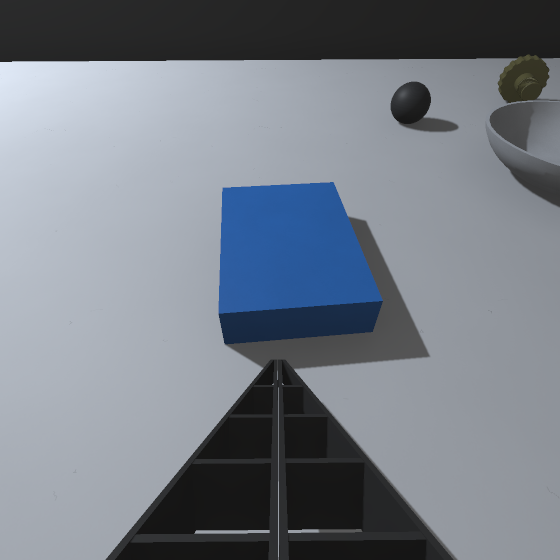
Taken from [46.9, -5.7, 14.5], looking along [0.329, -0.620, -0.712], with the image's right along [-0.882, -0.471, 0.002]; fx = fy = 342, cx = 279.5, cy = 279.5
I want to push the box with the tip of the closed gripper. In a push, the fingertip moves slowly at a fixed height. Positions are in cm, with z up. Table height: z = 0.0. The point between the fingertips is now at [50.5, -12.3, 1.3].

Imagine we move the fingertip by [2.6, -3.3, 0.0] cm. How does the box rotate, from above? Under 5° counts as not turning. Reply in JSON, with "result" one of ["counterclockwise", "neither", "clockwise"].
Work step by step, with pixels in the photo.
The push goes from [277, 370] to [263, 298].
In the photo, it goes mostly up.
The center of mass is at [287, 250].
The push's line passes left of the center of mass.
Pushing up, left of the center of mass, turns it clockwise.
Answer: {"result": "clockwise"}

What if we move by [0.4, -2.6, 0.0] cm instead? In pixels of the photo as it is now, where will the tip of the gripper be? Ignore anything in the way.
[296, 323]
